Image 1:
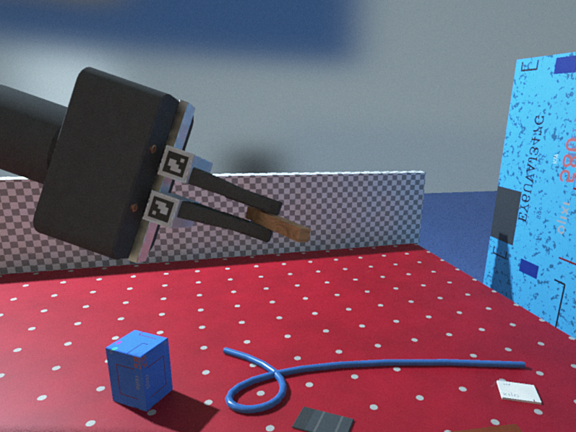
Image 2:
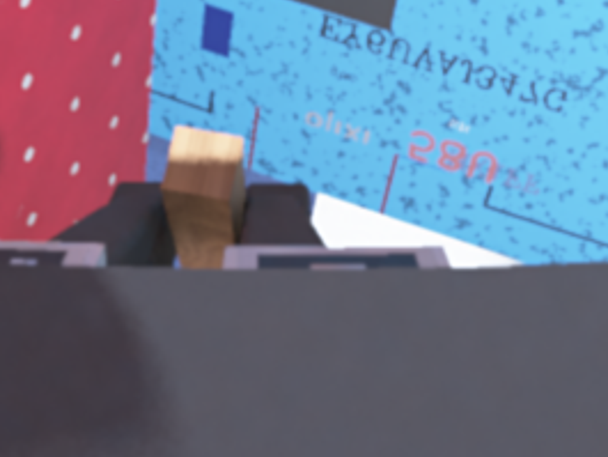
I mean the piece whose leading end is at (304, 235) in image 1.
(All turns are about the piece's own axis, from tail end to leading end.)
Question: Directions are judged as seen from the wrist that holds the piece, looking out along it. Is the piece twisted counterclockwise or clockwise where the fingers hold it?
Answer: clockwise
